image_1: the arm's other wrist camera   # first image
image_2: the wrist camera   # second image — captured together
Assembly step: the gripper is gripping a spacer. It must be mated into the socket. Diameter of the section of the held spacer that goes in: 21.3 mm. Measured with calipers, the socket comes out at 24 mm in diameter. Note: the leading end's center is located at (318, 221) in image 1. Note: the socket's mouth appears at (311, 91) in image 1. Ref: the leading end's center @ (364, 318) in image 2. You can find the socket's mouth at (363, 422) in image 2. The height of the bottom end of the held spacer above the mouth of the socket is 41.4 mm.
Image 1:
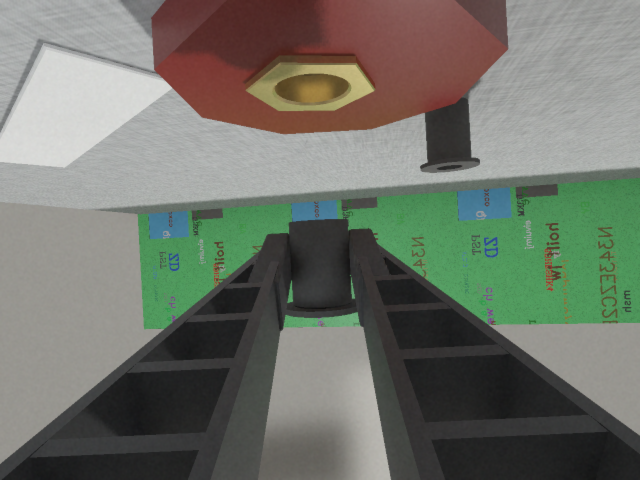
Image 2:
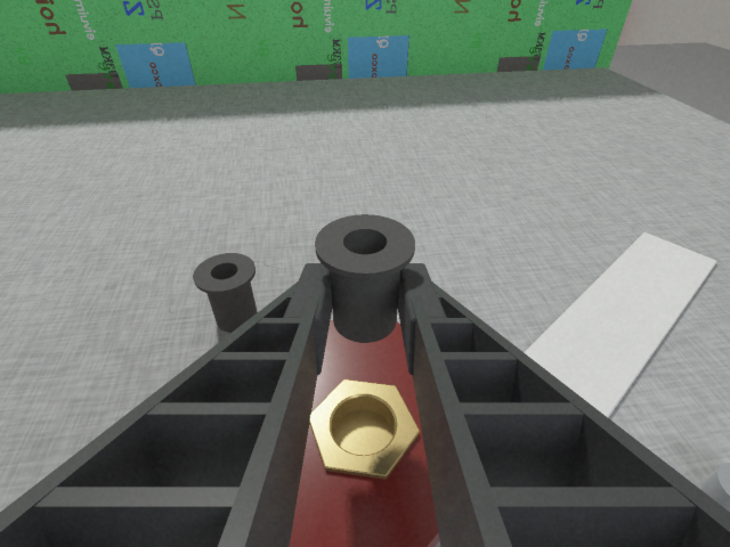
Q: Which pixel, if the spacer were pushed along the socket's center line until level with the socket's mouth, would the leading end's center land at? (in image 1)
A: (311, 106)
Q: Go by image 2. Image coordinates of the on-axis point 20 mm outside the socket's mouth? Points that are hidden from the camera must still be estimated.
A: (363, 391)
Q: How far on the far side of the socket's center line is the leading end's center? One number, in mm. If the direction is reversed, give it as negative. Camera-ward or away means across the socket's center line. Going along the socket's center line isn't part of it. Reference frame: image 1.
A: +13.9
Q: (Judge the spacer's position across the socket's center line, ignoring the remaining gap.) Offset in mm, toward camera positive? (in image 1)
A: -13.9 mm
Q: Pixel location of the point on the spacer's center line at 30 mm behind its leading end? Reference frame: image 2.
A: (365, 246)
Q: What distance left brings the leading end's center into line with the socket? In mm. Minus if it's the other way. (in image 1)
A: -0.3
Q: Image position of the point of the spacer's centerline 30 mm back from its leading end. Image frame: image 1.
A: (322, 304)
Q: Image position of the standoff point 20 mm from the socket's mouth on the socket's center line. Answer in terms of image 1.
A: (315, 152)
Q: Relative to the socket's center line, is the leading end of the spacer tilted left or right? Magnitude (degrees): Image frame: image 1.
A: 0 degrees
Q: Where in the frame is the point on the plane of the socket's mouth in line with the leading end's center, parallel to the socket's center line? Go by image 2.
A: (364, 391)
